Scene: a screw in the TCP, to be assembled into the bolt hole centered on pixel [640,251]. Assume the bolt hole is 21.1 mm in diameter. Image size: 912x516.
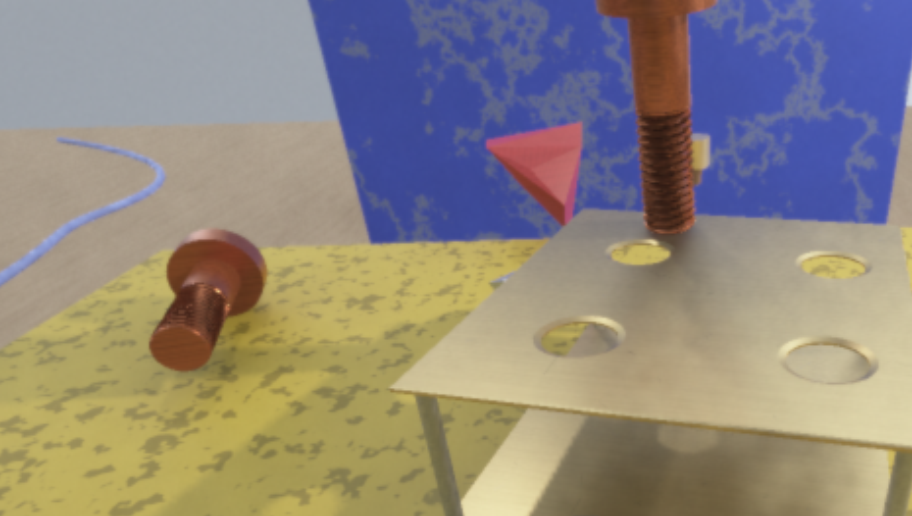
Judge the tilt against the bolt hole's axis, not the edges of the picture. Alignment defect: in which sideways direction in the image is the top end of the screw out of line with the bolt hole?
Left
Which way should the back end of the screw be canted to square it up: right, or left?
It should be canted right.
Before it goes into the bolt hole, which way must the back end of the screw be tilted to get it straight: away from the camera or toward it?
The back end must be tilted 7° away from the camera.
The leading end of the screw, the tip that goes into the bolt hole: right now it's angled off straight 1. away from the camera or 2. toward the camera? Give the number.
1
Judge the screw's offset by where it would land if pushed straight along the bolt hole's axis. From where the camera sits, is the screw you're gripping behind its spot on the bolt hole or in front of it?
Behind
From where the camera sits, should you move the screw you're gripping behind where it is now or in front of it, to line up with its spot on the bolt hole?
In front
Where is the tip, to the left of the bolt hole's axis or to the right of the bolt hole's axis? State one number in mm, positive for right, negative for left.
10.9
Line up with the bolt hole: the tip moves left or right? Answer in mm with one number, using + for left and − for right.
10.9
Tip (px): (669, 223)
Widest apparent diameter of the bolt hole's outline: 60 px
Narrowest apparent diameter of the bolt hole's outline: 21 px
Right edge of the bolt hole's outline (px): (670, 250)
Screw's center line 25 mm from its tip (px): (665, 158)
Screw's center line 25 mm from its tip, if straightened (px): (669, 155)
